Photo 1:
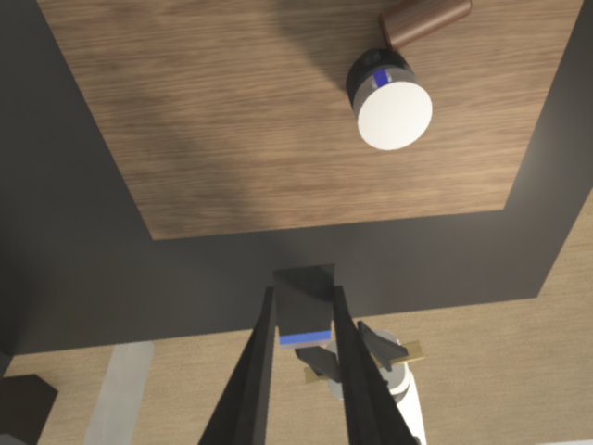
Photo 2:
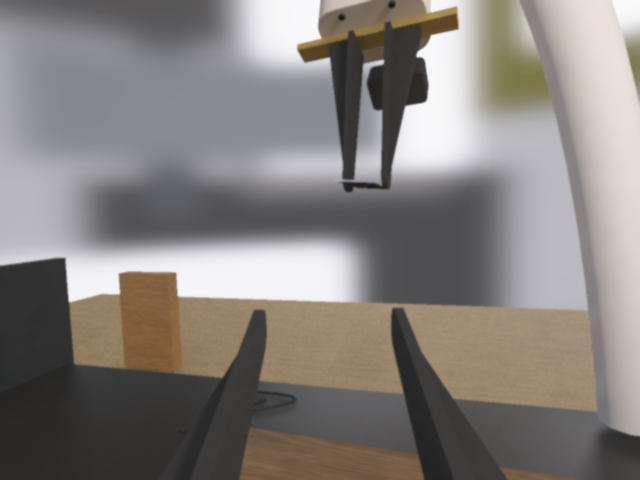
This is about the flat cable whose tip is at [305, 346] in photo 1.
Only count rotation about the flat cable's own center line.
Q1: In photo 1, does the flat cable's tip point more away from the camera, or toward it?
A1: Away
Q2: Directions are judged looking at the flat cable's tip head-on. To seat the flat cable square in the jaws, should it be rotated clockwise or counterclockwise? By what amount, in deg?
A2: Counterclockwise, 7°
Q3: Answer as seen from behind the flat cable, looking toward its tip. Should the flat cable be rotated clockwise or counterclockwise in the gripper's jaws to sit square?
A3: Clockwise
